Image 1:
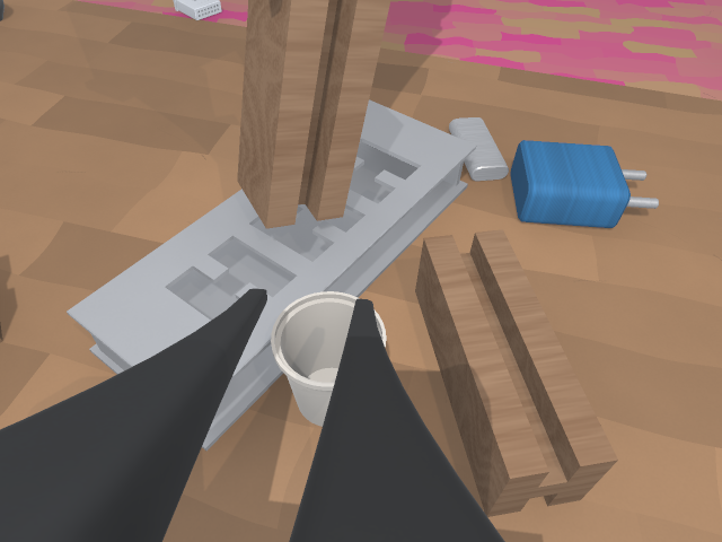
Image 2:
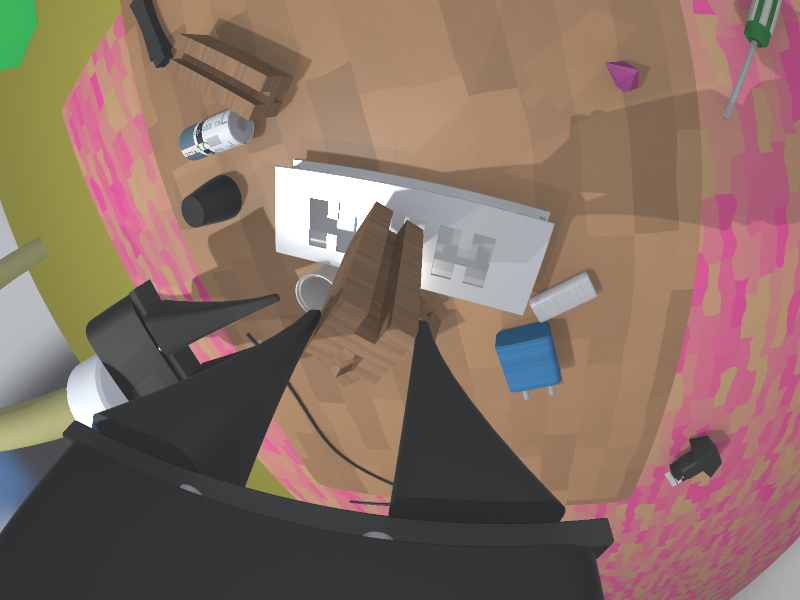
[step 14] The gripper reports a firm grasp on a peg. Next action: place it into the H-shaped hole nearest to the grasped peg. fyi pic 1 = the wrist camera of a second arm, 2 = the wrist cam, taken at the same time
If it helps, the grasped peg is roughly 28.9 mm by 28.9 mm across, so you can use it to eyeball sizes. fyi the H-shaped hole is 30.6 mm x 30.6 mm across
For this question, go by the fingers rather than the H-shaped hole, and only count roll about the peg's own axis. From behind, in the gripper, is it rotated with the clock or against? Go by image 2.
with
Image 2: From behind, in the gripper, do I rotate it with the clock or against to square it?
against
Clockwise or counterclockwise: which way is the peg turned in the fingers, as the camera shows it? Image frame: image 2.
clockwise
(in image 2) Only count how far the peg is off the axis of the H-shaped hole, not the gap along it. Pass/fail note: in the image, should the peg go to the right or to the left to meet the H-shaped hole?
To the right
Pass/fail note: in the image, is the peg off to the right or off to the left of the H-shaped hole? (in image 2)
Off to the left
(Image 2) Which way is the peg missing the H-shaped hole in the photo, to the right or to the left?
It's missing it to the left.
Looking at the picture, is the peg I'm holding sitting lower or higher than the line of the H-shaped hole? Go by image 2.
higher
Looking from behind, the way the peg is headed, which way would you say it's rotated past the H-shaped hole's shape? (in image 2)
Clockwise.
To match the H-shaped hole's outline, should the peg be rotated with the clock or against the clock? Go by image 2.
against
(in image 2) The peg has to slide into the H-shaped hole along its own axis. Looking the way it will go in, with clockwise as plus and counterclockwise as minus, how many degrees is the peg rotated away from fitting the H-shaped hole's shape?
+25.3°
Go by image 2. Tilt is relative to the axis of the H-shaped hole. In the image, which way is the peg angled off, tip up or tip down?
Tip up
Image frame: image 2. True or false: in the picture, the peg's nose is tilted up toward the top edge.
True
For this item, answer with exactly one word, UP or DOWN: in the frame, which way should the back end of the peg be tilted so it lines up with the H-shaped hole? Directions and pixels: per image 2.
UP
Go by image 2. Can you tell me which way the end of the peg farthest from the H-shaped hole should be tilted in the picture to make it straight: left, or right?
Left
